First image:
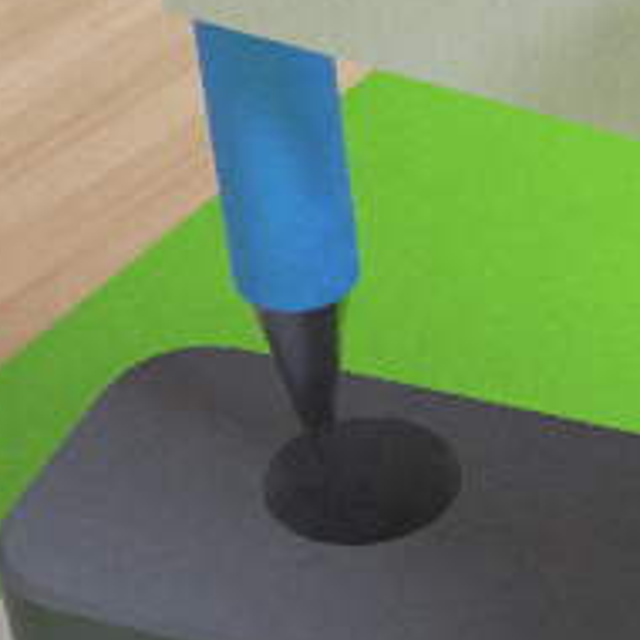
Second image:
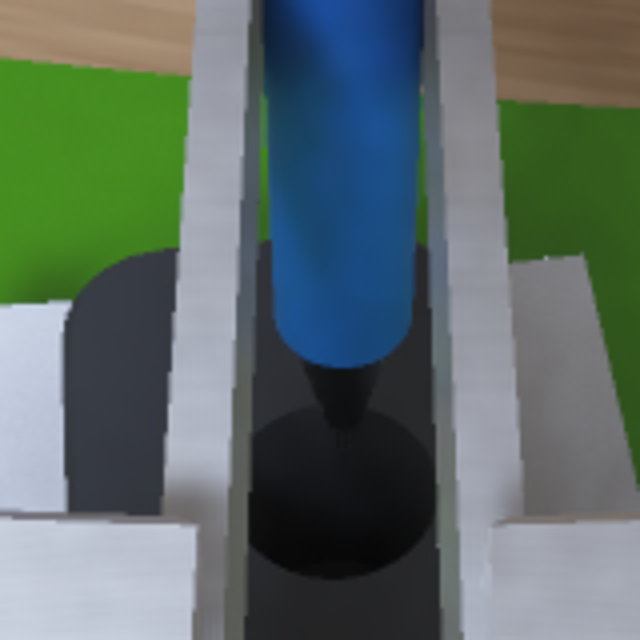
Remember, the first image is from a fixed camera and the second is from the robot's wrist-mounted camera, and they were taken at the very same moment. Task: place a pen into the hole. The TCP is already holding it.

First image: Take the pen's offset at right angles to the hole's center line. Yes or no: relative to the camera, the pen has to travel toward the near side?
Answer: Yes

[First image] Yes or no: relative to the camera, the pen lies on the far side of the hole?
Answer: Yes

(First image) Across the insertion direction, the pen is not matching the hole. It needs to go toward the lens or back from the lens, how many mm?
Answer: Toward the lens, 3.2 mm.

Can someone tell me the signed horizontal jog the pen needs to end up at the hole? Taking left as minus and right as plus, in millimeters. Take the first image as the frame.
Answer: +3.2 mm

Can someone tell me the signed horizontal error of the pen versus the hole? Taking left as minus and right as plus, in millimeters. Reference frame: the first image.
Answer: -3.2 mm
